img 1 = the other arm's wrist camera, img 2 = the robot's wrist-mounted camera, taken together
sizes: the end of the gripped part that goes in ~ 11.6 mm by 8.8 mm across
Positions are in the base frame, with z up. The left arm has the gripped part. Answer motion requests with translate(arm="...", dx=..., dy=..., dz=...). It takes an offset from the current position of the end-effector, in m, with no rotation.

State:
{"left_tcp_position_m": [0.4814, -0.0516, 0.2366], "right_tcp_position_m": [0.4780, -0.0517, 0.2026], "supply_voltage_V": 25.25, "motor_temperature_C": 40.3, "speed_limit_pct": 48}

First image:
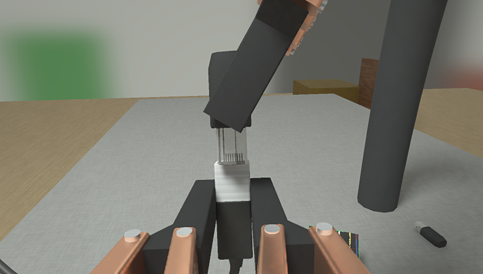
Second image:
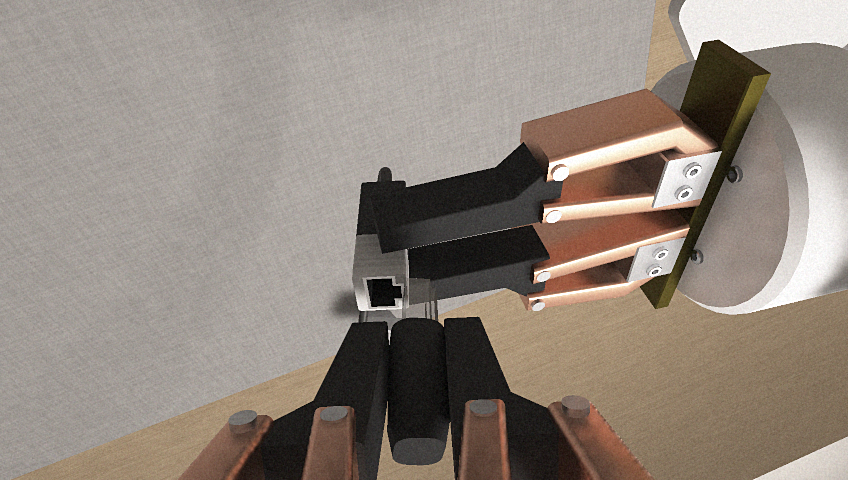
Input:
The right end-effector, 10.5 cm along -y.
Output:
translate(arm="right", dx=0.0000, dy=-0.1050, dz=0.0000)
